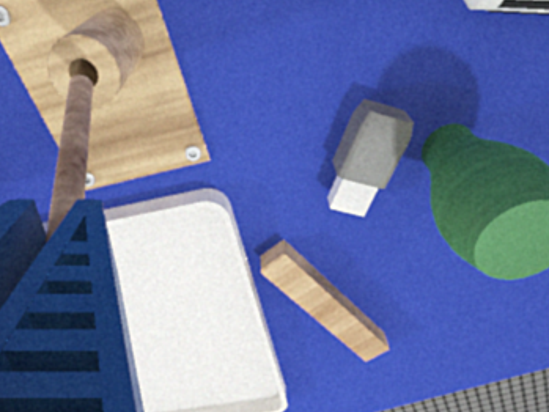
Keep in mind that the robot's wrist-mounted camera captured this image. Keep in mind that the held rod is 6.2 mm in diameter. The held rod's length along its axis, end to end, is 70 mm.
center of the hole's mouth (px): (83, 73)
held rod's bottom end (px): (81, 86)
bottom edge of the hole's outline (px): (86, 88)
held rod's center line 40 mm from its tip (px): (69, 186)
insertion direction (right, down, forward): [0.00, -0.62, 0.79]
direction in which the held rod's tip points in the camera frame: [-0.17, -0.76, 0.62]
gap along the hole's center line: 11 mm
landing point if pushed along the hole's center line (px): (92, 73)

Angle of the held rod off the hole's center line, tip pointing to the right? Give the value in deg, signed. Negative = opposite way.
-9.7

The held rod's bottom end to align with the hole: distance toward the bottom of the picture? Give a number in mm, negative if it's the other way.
0

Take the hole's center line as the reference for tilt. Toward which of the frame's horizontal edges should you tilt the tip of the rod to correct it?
Toward the bottom edge
